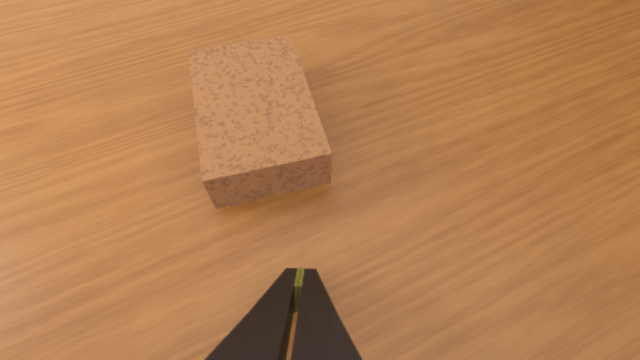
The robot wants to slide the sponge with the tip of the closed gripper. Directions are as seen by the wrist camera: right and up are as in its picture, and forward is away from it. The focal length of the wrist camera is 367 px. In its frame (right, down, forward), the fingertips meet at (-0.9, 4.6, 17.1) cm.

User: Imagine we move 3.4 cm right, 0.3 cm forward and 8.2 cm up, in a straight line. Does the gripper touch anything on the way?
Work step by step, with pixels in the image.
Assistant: Path of the gripper's tip: (301, 279) to (374, 104)
Height above the table: 0.5 cm to 4.7 cm
Nothing is in the way.
Answer: No
